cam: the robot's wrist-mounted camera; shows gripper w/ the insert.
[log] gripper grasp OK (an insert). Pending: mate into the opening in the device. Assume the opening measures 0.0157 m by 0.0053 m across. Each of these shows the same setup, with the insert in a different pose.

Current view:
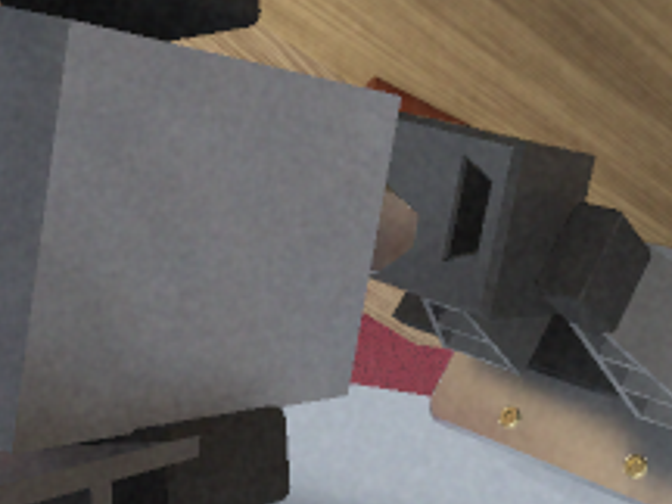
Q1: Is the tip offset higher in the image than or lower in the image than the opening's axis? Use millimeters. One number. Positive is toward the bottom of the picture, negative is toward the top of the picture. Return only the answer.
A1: 3.0

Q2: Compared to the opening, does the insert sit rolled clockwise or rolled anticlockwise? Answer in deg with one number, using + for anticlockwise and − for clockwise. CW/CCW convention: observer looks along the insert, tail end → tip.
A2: 1

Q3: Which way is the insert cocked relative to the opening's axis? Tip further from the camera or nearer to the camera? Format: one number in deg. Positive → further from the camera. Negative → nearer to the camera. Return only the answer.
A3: 0

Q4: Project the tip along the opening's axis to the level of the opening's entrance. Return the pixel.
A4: x=485, y=232

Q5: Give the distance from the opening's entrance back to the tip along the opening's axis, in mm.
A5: 16.9 mm

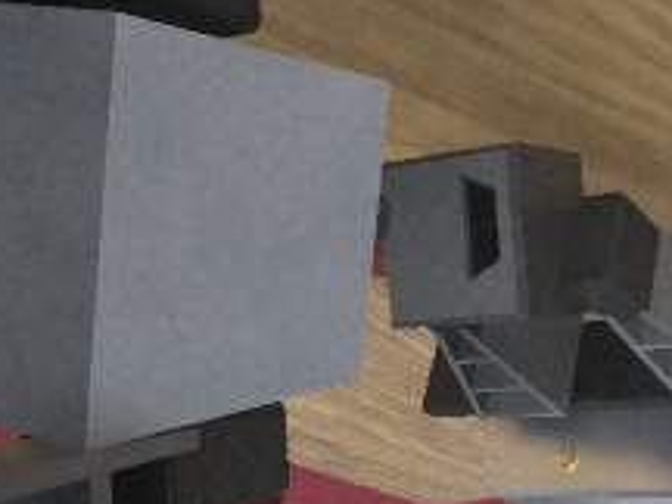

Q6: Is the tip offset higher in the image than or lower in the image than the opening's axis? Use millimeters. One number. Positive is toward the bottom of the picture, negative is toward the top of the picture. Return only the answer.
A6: -0.3

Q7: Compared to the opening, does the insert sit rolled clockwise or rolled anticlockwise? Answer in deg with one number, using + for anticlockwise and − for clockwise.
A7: -13

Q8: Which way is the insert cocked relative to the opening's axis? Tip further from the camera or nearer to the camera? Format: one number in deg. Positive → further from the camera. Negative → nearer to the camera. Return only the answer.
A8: 6

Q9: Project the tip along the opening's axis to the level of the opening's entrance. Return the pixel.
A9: x=470, y=223

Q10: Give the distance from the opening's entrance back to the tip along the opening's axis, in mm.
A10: 20.7 mm

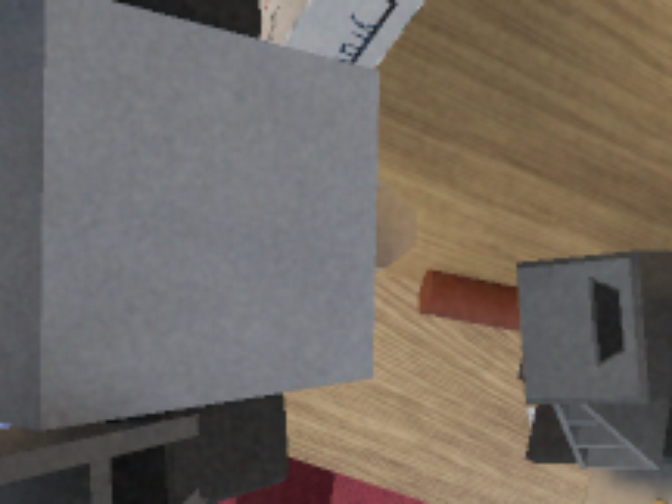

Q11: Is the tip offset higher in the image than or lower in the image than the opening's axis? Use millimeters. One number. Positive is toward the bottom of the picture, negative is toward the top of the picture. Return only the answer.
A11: -15.8

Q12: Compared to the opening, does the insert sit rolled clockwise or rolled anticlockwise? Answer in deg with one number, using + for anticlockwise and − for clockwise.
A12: -7

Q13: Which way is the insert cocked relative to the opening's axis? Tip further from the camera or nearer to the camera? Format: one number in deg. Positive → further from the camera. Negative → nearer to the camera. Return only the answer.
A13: 0

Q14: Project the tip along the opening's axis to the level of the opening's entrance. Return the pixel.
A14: x=600, y=238

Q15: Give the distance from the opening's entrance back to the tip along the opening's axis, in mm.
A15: 52.3 mm

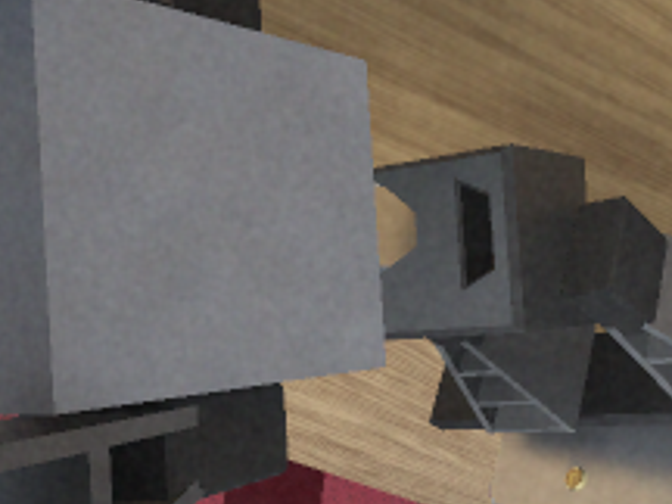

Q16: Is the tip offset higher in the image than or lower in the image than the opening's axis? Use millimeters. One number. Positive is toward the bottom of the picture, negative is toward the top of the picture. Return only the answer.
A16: 0.0

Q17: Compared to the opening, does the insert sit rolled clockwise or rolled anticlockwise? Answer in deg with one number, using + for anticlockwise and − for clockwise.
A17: 0

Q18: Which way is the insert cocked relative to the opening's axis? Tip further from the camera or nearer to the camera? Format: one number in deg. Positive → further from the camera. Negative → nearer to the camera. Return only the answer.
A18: 0

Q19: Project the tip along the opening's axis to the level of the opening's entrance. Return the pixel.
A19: x=474, y=232

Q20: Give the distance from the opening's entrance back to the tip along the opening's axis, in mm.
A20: 14.3 mm

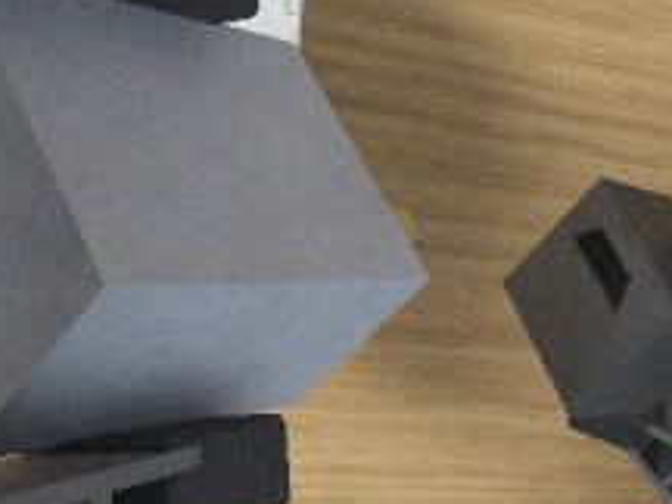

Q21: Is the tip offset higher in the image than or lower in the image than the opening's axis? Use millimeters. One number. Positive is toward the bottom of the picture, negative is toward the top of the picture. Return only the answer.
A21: 0.0

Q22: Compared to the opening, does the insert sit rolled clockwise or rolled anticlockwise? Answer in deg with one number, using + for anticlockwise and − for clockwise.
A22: -3

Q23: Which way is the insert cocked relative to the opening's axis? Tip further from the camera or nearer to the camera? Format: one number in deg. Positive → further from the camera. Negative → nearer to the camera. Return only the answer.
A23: 11

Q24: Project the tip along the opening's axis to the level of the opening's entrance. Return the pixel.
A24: x=566, y=256

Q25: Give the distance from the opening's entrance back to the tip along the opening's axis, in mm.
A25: 32.1 mm

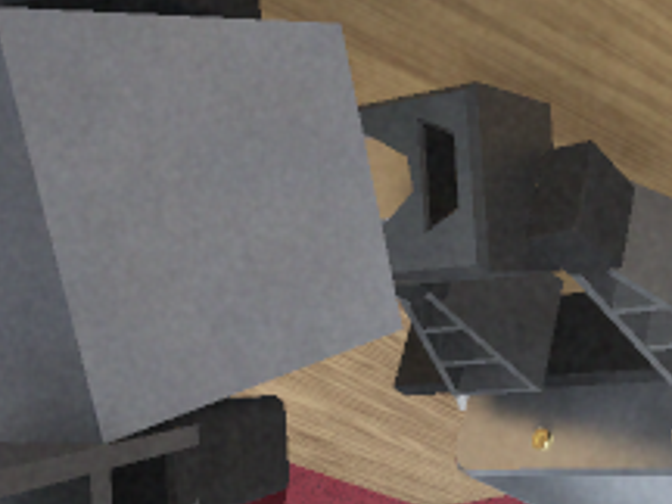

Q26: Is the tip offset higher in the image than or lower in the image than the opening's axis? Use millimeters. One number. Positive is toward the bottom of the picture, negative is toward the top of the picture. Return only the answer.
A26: 1.0

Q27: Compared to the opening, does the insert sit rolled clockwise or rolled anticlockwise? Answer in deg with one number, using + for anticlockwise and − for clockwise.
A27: 0

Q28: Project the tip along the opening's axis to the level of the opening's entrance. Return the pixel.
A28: x=453, y=181

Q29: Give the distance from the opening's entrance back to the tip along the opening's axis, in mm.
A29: 10.9 mm

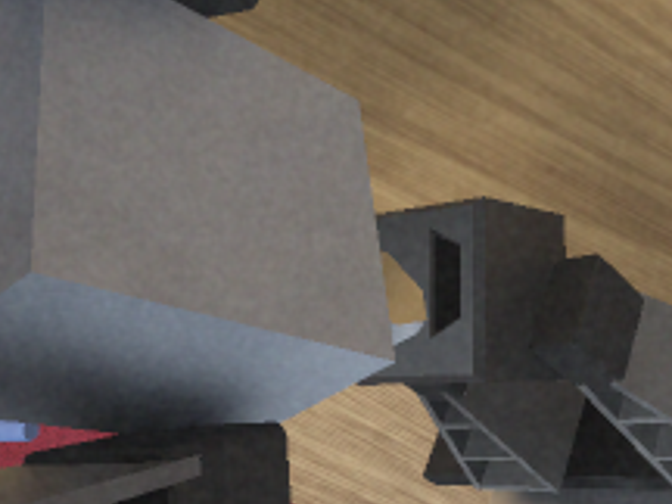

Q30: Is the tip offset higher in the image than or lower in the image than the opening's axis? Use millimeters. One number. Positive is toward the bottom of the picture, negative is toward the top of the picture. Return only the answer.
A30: 4.1

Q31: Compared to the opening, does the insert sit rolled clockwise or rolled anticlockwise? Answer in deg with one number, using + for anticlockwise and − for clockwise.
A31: 21

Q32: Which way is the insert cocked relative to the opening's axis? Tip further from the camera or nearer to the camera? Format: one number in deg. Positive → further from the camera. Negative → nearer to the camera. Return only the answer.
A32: -1

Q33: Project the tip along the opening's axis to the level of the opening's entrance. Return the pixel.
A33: x=489, y=313

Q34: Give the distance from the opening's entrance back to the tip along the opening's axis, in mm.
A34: 14.5 mm
